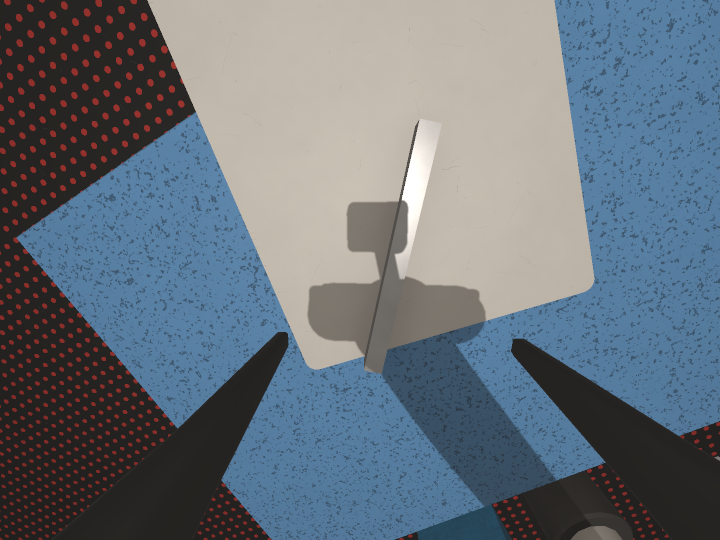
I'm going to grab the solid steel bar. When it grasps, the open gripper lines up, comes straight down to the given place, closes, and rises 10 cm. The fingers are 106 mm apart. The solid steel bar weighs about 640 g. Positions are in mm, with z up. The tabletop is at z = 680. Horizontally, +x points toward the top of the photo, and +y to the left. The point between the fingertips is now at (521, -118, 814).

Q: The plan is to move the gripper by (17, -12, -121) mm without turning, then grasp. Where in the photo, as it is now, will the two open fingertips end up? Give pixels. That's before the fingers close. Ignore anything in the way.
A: (338, 257) and (455, 259)

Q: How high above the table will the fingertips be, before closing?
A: 13 mm

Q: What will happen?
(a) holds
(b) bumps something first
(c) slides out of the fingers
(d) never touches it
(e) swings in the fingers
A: a

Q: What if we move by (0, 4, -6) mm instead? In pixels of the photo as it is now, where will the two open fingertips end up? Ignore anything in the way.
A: (283, 333) and (497, 339)
